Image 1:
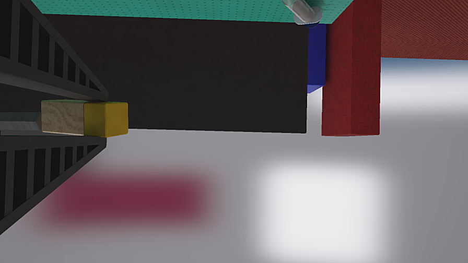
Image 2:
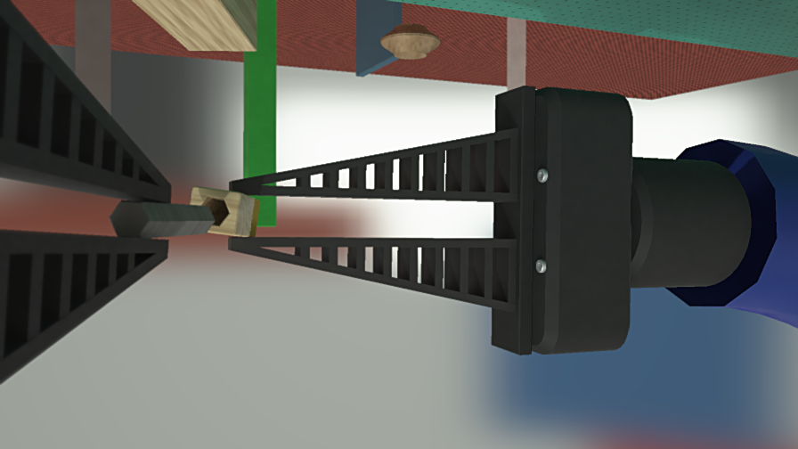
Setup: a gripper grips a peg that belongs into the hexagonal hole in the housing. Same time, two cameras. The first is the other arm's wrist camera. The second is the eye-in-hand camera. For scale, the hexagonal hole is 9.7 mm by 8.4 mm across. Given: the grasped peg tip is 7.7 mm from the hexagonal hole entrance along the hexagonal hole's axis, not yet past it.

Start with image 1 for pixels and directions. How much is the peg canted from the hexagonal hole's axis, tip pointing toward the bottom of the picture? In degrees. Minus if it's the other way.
-3
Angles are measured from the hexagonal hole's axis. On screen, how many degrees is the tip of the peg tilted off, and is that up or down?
3°, up
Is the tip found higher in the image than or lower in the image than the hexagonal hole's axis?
Lower
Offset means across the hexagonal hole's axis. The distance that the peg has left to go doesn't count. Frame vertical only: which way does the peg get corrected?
Toward the top
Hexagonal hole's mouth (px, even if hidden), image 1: (54, 115)
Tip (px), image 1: (44, 121)
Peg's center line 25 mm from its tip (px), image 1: (5, 120)
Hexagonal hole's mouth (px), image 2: (213, 210)
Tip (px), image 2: (199, 219)
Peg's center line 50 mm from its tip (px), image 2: (133, 219)
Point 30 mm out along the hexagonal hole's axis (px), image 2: (185, 204)
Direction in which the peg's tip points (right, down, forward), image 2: [0.01, -0.01, 1.00]
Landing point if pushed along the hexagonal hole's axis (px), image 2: (206, 220)
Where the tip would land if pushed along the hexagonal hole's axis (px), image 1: (57, 122)
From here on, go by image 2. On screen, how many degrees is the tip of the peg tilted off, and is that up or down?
3°, up
